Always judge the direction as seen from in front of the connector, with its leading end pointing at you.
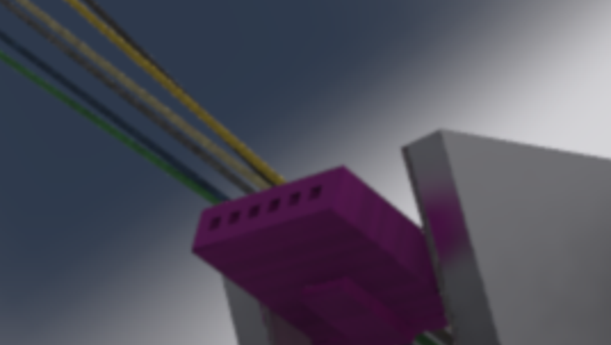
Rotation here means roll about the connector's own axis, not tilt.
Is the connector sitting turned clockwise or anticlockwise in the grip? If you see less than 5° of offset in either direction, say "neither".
clockwise

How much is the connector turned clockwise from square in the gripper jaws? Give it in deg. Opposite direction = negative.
9
